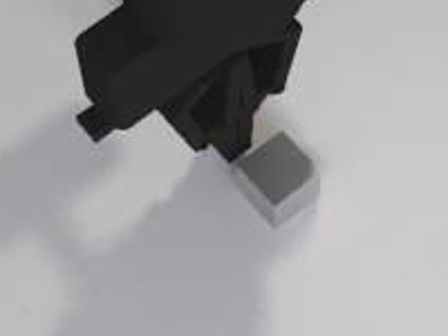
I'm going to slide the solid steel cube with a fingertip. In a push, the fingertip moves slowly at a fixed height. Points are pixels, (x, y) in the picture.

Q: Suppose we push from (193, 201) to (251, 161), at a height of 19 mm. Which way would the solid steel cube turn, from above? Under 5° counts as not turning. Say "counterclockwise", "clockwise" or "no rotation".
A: clockwise
